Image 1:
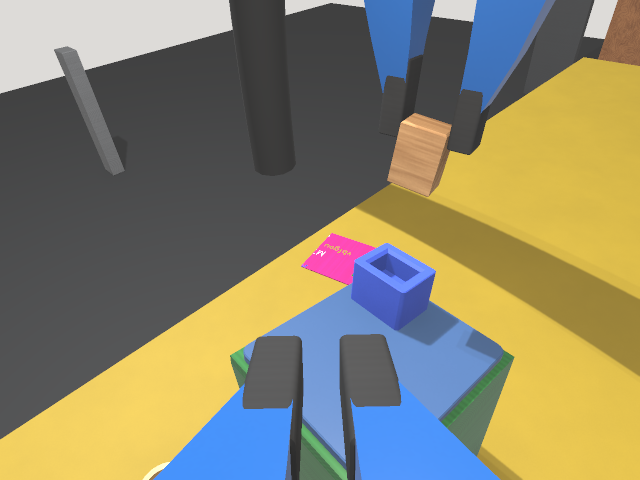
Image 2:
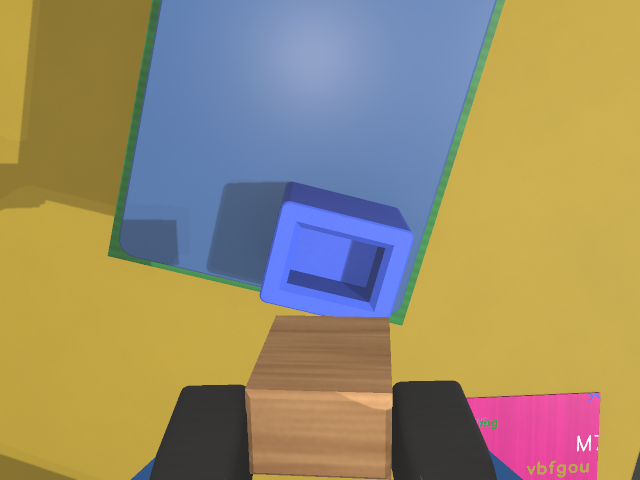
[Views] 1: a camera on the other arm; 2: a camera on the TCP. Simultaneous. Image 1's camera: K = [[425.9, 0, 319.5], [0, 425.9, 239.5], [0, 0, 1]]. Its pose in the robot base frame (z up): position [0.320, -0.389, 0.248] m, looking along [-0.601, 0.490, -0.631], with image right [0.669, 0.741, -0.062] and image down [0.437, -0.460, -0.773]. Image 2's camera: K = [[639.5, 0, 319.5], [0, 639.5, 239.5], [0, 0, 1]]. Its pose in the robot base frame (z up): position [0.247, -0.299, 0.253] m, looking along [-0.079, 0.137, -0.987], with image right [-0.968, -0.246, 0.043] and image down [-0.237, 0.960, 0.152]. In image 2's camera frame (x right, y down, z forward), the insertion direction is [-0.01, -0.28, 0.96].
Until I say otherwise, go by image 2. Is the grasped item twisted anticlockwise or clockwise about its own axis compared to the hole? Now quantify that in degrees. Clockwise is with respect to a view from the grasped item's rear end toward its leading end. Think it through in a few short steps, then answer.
Across its leading end, its midline runs from x=282, y=347 to x=383, y=350
Matched to the hole, that would run from x=284, y=335 to x=382, y=362
So it's rolled about 15° anticlockwise
Answer: 15° anticlockwise
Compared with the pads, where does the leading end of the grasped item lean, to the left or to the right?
Right
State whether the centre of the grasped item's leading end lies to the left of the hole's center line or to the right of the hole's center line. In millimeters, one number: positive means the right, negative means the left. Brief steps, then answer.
Leading end at x=333, y=348, hole at x=335, y=267
Gap along the axis ≈ 42.0 mm
Pushed straight in, it lands at x=327, y=265
Its miss has a component of 8.4 px to the left
Scale that way ≈ 4.53 px/mm
Offset = 8.4 / 4.53 = 1.9 mm
Answer: -1.9
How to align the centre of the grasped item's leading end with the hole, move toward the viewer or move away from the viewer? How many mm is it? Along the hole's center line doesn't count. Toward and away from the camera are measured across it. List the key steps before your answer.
Image 2: leading end at x=333, y=348, hole at x=335, y=267
Image 1: leading end at x=412, y=184, hole at x=394, y=265
Let g be the gap along the axis, d the offset away from image 2's camera, and s the offset to the right in image 2
s ≈ -1.9 mm
In image 2 it looks 12.7 mm out along the axis: 0.32 g + 0.95 d + 0.02 s = 12.7
In image 1 it looks 33.0 mm out along the axis: 0.8 g + 0.58 d + 0.15 s = 33.0
Solving: g = 42.2 mm, d = -0.8 mm
Answer: 0.8 mm away
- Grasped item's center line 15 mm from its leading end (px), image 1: x=422, y=150
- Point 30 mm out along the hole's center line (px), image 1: x=404, y=208
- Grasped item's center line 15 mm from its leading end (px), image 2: x=325, y=395
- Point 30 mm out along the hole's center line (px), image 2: x=341, y=321
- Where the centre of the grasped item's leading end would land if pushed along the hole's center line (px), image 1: x=398, y=267
